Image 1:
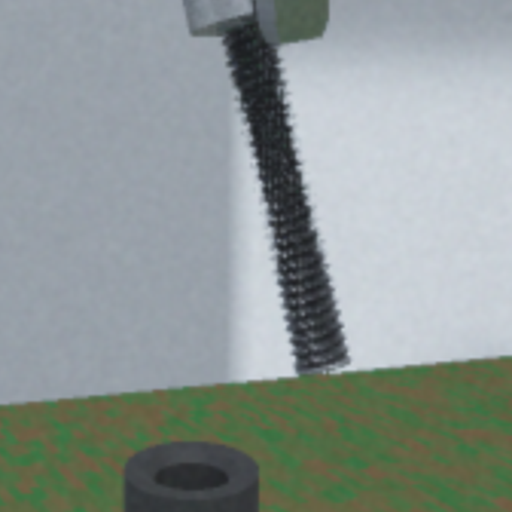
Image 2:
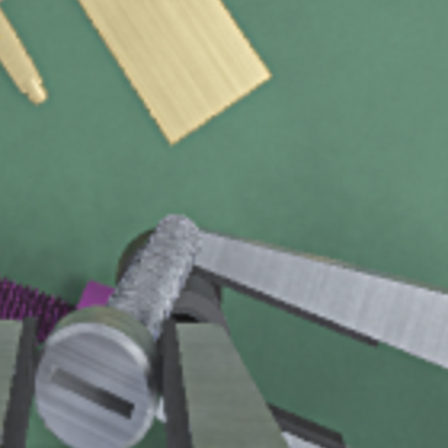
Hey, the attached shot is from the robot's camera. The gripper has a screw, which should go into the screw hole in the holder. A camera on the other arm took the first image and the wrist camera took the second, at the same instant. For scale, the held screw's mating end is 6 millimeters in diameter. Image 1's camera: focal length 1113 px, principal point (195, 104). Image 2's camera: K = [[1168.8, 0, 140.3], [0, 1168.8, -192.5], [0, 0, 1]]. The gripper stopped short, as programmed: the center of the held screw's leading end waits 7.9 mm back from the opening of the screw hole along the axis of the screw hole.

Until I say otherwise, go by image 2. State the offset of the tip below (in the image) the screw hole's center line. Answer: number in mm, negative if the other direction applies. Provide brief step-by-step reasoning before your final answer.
Tip at (177, 239), screw hole at (180, 344)
Gap along the axis ≈ 7.9 mm
Pushed straight in, it lands at (174, 227)
Its miss has a component of 117.3 px up in the image
Scale that way ≈ 8.48 px/mm
Offset = 117.3 / 8.48 = 13.8 mm
So: -13.8
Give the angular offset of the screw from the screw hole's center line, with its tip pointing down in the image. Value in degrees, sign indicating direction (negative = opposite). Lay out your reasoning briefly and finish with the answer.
Tip at (177, 239)
30 mm back along its center line: (116, 348)
If it were straight, that would be at (196, 299)
The difference has a component of 52.1 px down in the image
At about 11.33 px/mm, that's 52.1 / 11.33 = 4.6 mm
Its rear end leans asin(4.6 / 30) = 9° that way, so its tip points up in the image
So: -9
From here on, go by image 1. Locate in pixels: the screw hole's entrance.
(191, 468)
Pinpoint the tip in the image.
(323, 367)
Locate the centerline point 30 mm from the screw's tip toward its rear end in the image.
(255, 66)
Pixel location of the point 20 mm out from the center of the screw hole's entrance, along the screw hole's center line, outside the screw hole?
(194, 257)
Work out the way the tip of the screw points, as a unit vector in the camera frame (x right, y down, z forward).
[0.22, 0.97, -0.08]
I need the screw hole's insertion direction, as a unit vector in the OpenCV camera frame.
[-0.01, 0.99, 0.11]
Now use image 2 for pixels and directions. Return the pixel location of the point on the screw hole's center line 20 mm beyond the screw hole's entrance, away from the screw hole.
(191, 396)
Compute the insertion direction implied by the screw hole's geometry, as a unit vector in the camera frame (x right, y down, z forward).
[-0.03, 0.18, 0.98]
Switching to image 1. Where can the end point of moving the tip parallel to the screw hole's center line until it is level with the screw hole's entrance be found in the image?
(321, 446)
